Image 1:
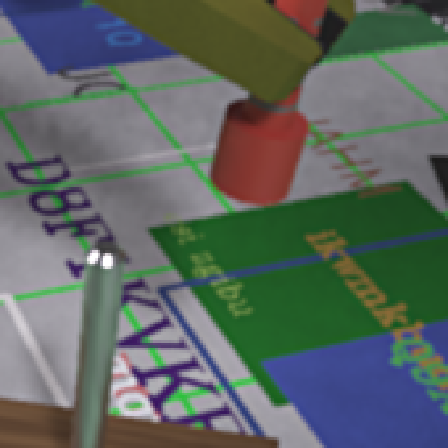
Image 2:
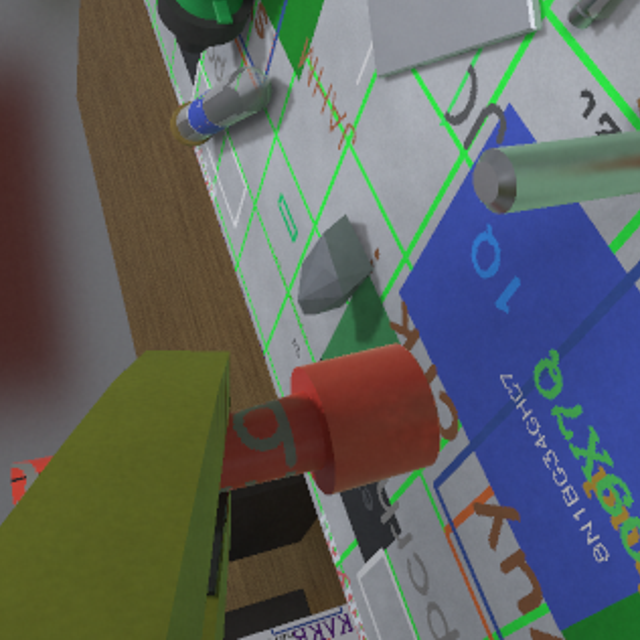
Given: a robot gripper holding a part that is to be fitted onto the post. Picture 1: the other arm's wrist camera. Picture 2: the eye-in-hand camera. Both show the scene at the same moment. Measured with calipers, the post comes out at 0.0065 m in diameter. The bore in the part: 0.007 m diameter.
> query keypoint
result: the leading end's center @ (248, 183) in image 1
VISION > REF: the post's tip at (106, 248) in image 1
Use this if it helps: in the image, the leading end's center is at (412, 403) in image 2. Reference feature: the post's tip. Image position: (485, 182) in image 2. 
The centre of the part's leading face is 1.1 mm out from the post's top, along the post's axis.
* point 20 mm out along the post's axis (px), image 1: (116, 138)
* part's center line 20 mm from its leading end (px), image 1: (279, 76)
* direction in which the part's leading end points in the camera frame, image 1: [-0.11, 0.75, 0.65]
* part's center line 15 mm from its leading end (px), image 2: (290, 435)
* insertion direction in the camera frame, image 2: [0.94, -0.10, 0.34]
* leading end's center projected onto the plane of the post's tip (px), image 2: (420, 401)
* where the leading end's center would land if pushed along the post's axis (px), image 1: (247, 189)

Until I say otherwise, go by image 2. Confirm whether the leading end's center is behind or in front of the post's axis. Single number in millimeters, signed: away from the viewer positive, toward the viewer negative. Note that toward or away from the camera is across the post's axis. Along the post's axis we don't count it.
23

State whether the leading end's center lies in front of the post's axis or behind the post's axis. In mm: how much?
23 mm behind

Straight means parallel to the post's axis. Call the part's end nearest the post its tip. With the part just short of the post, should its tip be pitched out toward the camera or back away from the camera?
Back away from the camera

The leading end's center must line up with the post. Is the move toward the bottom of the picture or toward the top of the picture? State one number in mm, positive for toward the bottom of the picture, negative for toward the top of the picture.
-21

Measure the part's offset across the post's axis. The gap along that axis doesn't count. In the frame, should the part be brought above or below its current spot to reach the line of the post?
Above

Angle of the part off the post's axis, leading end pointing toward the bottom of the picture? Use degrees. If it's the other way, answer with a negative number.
-2

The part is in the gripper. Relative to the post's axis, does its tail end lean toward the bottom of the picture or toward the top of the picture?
down

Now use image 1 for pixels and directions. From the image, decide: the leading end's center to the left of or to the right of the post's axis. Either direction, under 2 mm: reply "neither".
right
